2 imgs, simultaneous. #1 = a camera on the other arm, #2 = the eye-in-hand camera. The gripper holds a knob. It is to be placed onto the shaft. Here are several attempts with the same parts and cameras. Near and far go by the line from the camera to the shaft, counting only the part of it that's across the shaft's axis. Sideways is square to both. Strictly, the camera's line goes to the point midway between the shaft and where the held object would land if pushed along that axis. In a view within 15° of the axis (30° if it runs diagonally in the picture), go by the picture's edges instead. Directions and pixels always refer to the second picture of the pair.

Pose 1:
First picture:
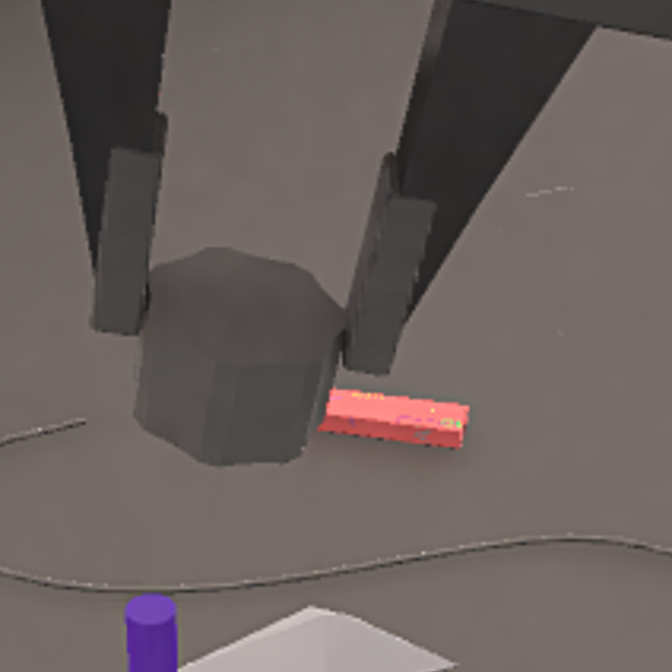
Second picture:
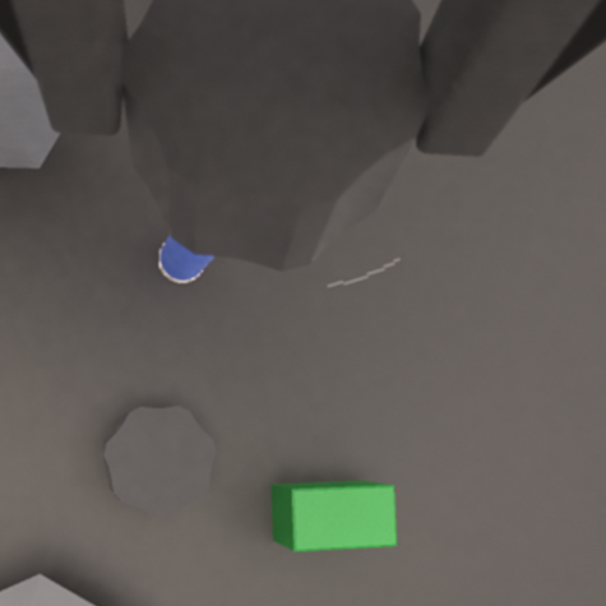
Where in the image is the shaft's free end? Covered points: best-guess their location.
(301, 94)
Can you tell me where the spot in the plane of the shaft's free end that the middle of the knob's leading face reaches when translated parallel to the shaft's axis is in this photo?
(219, 207)

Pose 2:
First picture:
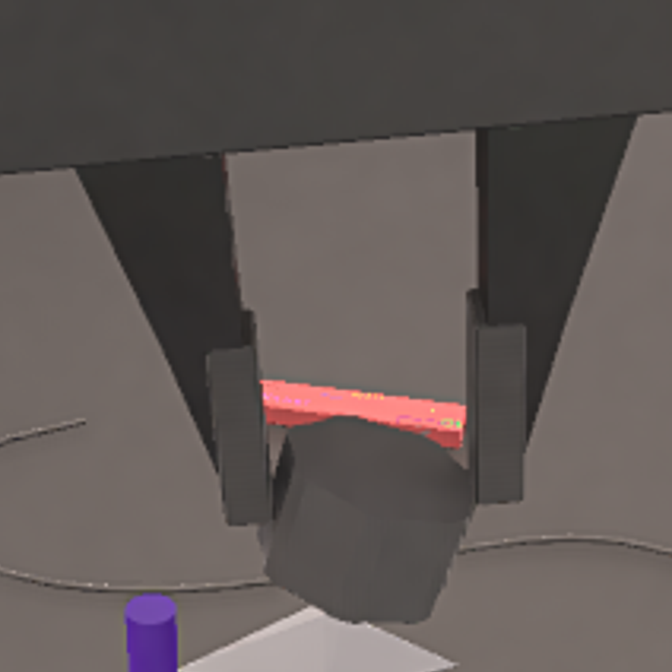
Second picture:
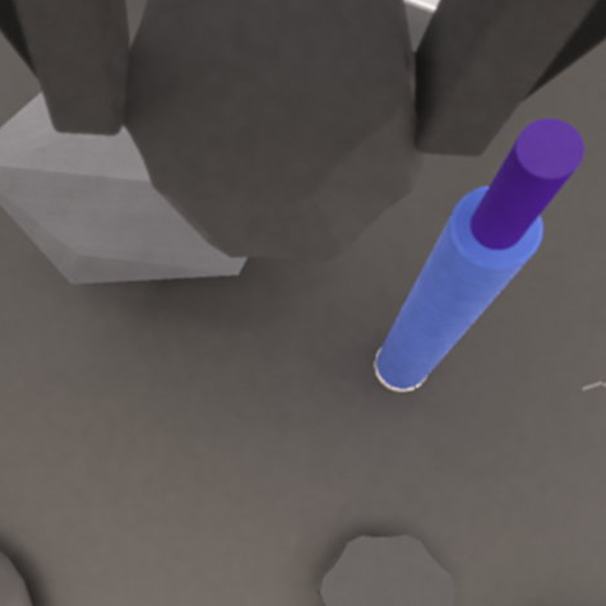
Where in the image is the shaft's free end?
(550, 148)
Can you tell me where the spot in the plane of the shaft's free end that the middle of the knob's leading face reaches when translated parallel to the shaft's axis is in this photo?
(292, 166)

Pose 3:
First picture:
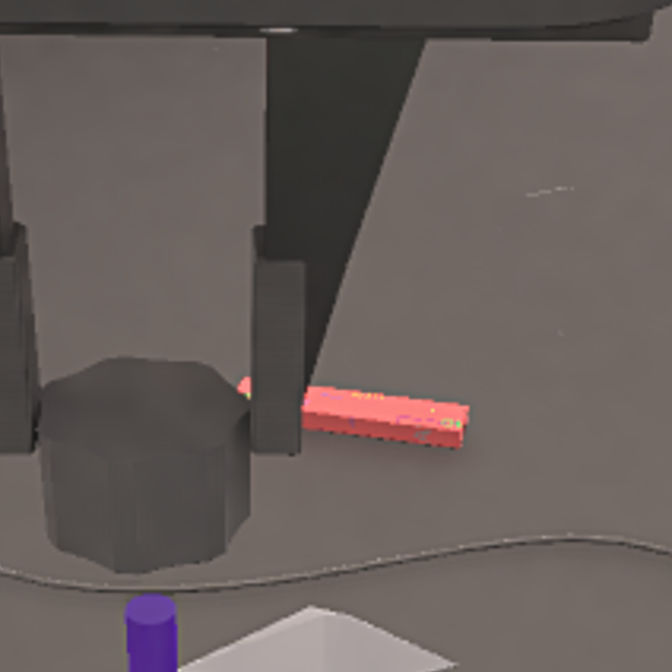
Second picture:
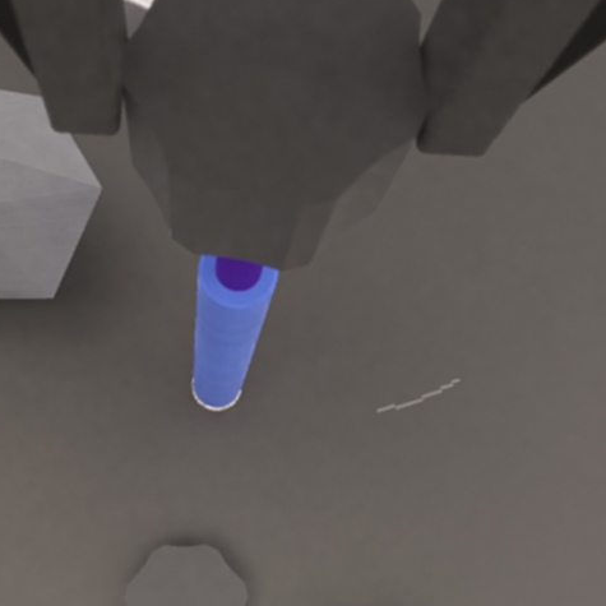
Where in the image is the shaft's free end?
(249, 209)
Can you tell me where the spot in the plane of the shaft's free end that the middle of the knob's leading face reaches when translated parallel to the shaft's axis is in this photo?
(249, 209)

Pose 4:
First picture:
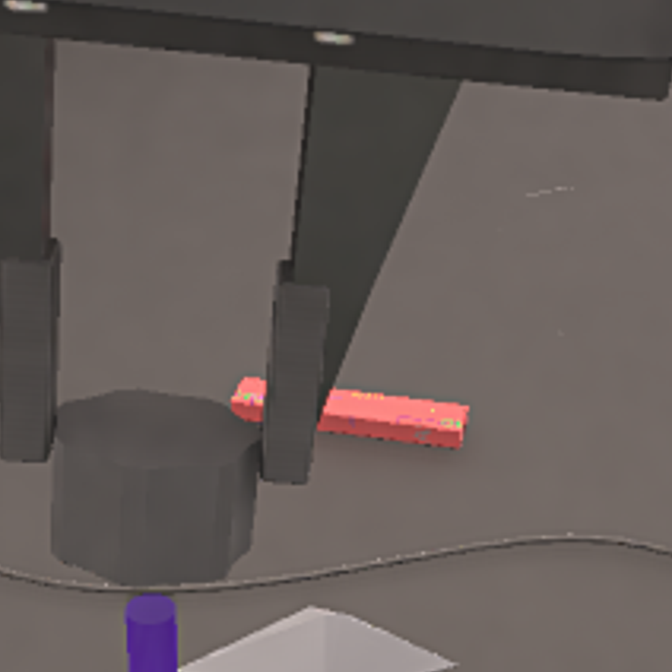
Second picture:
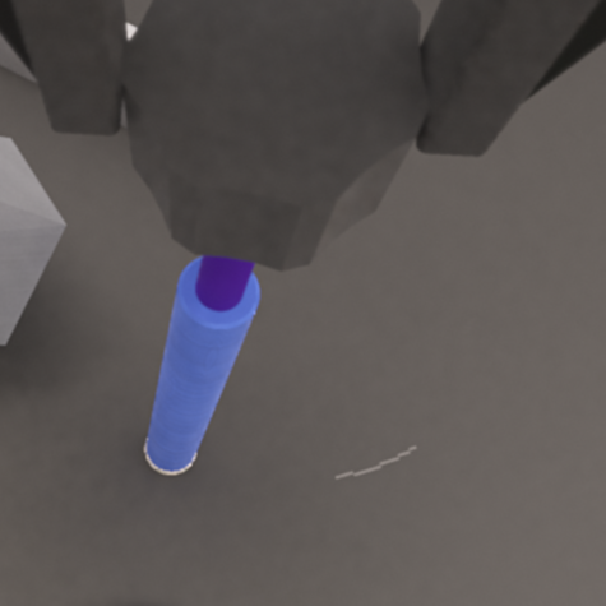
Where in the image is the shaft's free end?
(244, 207)
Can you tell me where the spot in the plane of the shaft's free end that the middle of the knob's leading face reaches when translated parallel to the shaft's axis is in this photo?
(243, 207)
